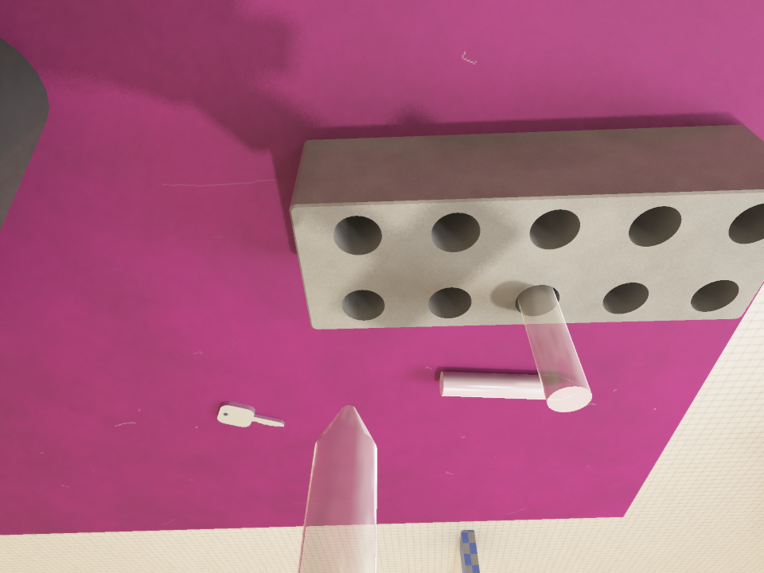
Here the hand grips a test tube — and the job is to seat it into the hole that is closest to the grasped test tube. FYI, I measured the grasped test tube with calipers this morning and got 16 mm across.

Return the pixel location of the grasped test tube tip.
[348, 410]
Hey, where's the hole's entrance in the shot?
[357, 236]
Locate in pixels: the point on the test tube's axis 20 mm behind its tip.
[344, 468]
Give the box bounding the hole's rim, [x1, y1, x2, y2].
[333, 215, 381, 255]
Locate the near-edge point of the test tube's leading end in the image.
[349, 405]
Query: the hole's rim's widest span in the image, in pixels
49
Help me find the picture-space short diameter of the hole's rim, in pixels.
39
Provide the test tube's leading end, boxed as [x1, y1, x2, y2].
[341, 405, 355, 415]
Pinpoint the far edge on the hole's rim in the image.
[356, 255]
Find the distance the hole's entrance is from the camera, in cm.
20.1 cm
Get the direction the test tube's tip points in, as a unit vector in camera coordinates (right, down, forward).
[0.00, -0.52, 0.85]
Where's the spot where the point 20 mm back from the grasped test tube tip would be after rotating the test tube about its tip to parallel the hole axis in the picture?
[345, 478]
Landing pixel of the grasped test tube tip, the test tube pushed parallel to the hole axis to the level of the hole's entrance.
[357, 238]
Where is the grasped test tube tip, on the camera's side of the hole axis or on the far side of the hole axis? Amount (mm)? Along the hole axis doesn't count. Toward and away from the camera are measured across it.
1 mm to the far side
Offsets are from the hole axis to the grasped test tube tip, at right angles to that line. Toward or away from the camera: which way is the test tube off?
Away from the camera
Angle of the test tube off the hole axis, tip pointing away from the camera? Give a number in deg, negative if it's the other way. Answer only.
+12
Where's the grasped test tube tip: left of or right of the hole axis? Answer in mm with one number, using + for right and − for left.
0
